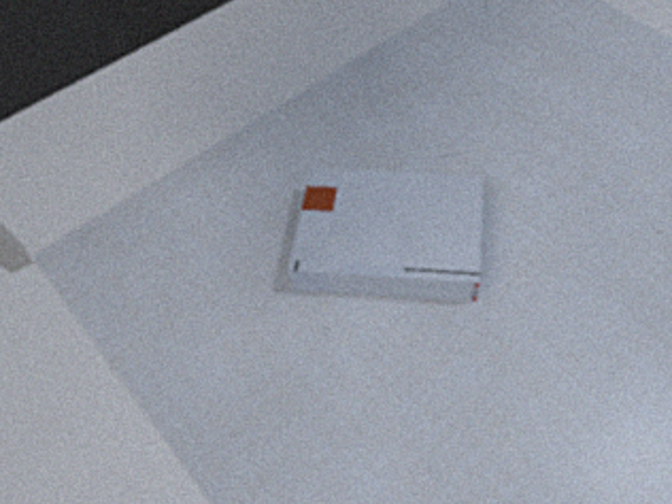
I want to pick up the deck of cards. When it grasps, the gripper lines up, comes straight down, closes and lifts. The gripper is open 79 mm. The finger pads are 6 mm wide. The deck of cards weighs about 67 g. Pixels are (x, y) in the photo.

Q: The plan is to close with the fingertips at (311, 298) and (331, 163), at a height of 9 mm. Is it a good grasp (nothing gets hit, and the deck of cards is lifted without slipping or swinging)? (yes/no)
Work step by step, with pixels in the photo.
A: Way in: clear.
The fingers overlap it by 8 mm from their tips.
Width at the pads: 59 mm
Once gripped, the pads press on it head-on.
Weight: about 67 g
Center of mass: (390, 232), 33 mm horizontally from the middle of where it's gripped
The pads can hold that.
Answer: yes
